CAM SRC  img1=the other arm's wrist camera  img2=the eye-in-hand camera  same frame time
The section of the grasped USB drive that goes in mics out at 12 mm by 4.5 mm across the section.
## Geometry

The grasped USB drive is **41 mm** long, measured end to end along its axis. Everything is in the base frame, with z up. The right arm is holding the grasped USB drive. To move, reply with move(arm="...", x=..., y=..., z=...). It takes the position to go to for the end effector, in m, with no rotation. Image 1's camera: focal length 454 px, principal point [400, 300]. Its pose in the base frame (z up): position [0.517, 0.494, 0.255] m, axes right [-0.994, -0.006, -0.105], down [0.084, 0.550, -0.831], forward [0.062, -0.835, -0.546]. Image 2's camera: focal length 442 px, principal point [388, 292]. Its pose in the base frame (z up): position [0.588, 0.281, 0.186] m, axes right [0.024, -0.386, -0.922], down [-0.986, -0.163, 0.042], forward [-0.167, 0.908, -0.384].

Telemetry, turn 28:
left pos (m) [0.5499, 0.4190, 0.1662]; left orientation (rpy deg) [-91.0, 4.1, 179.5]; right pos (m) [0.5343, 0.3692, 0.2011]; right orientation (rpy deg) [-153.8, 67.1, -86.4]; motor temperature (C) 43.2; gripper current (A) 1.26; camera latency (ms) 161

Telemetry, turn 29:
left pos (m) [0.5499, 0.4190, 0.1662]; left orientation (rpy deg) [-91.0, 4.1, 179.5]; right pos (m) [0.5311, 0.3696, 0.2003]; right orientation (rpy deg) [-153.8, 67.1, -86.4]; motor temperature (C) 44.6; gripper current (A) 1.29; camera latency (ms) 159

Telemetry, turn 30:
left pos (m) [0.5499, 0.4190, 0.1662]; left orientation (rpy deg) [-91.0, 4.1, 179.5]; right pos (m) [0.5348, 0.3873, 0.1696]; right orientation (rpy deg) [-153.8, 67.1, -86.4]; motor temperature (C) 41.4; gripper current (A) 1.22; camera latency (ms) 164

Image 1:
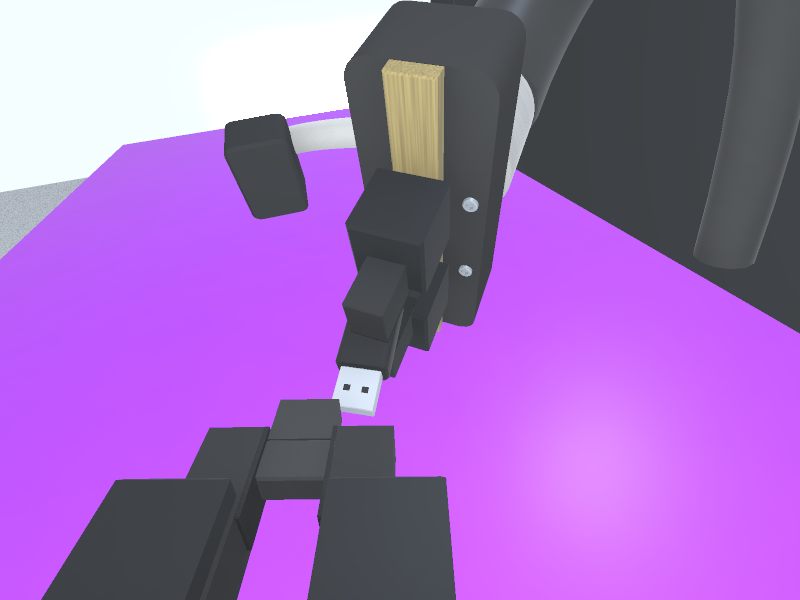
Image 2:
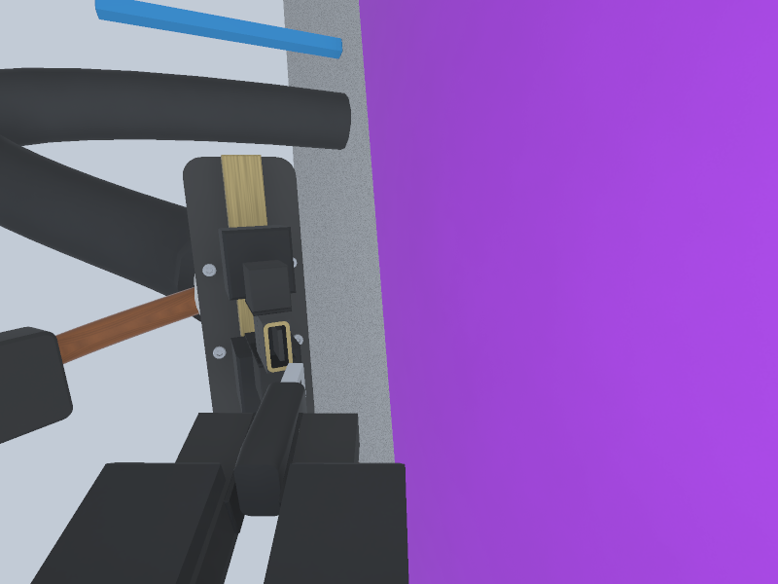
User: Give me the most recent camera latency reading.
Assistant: 164 ms
